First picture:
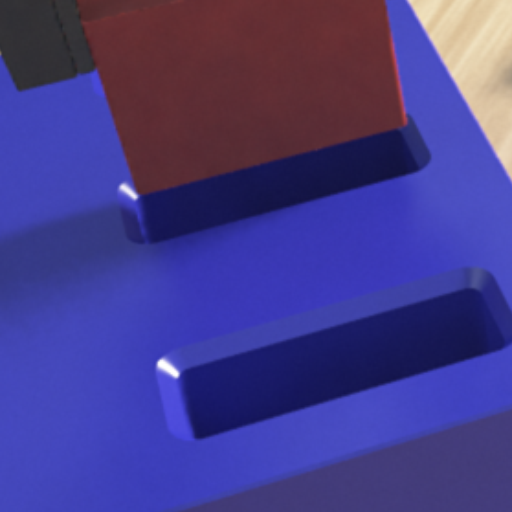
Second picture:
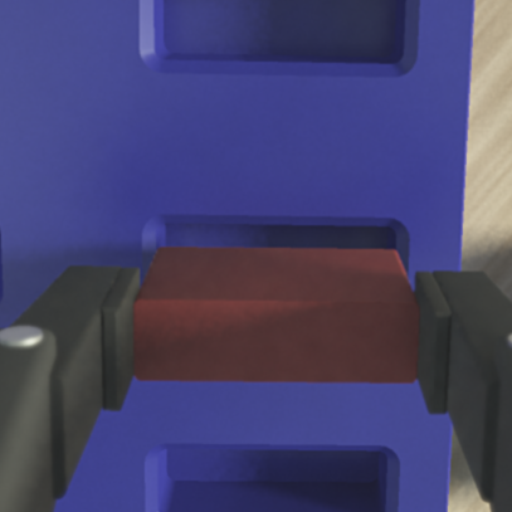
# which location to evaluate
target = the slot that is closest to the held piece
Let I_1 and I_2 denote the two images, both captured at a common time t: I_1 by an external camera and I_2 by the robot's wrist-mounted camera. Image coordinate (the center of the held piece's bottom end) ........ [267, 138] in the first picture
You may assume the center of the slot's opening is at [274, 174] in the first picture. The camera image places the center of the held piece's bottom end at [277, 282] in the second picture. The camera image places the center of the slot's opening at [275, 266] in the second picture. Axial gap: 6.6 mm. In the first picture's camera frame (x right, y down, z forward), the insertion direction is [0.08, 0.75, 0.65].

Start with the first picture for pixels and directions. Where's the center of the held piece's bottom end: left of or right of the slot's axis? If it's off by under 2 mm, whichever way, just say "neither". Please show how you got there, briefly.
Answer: Leading end at [267, 138], slot at [274, 174]
Gap along the axis ≈ 6.6 mm
Pushed straight in, it lands at [276, 176]
Its miss has a component of 1.8 px right
Scale that way ≈ 6.98 px/mm
Offset = 1.8 / 6.98 = 0.3 mm
Answer: neither
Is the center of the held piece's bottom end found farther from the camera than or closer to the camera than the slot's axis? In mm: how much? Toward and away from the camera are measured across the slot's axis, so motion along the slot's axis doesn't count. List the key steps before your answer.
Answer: The first picture: leading end at [267, 138], slot at [274, 174]
The second picture: leading end at [277, 282], slot at [275, 266]
Let g be the gap along the axis, d the offset away from the first picture's camera, and s the offset to the right in the first picture
s ≈ 0.3 mm
In the first picture it looks 5.1 mm out along the axis: 0.83 g + 0.56 d = 5.1
In the second picture it looks 2.5 mm out along the axis: 0.28 g - 0.96 d + 0.05 s = 2.5
Solving: g = 6.6 mm, d = -0.7 mm
Answer: Closer, 0.7 mm
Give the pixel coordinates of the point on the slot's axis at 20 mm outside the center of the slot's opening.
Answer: [244, 56]
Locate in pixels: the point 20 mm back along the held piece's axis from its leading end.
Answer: [237, 15]
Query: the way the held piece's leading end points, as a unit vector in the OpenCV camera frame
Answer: [0.08, 0.76, 0.65]
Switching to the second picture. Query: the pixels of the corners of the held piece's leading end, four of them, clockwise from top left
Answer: [156, 246], [397, 249], [395, 318], [157, 315]
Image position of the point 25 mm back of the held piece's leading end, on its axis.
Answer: [276, 336]
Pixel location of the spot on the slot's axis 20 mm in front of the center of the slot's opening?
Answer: [275, 304]
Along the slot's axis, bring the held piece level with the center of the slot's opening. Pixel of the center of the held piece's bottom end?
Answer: [277, 270]
